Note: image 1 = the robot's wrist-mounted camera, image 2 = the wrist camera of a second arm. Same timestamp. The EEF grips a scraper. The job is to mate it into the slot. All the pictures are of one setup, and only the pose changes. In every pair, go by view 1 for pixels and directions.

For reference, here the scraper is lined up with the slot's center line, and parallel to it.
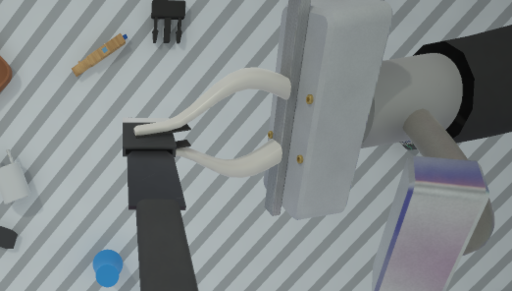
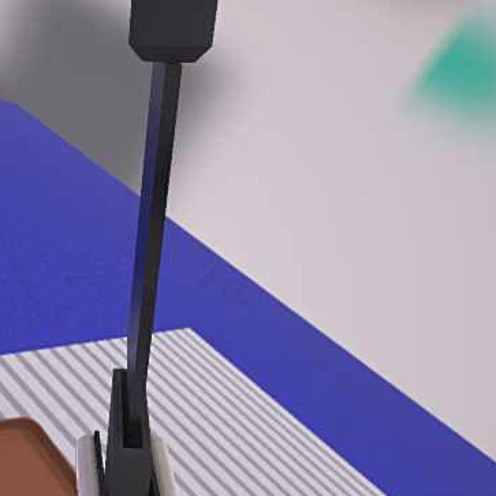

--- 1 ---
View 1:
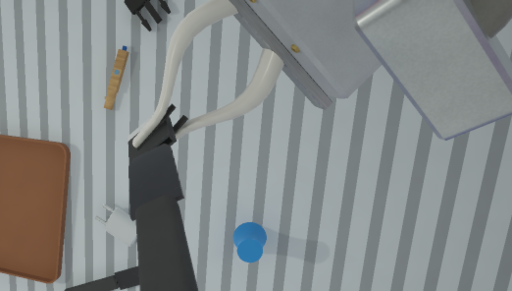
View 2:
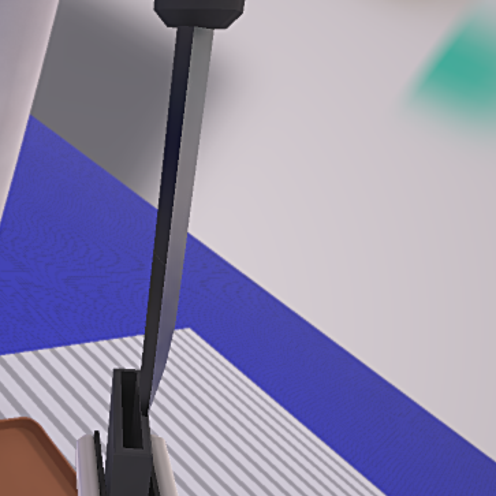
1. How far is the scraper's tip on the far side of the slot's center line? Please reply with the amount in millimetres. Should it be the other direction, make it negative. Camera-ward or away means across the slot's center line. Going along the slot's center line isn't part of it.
-3.6
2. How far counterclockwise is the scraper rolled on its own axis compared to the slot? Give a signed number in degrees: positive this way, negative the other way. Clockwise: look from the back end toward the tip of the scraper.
-14
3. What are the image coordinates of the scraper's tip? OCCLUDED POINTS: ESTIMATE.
[149, 151]
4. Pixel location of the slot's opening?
[152, 154]
